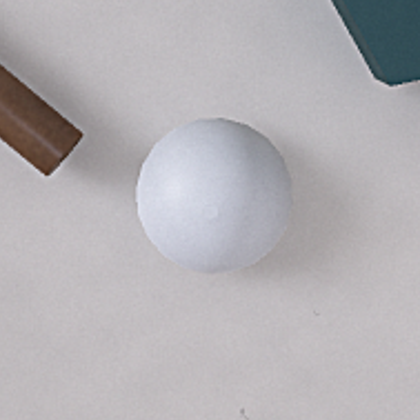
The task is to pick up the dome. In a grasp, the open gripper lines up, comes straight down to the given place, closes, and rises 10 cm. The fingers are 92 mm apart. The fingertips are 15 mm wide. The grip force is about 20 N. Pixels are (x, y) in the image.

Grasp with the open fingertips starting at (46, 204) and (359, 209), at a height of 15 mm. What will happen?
It slips out of the fingers as they lift.
